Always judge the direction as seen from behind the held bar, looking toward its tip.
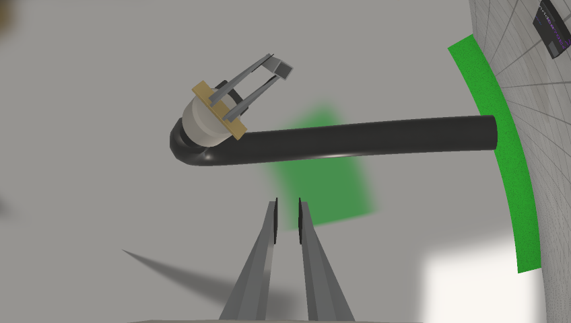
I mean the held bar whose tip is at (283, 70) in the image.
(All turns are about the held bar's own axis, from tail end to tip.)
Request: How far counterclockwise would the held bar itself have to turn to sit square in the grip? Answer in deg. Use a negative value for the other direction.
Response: +18.9
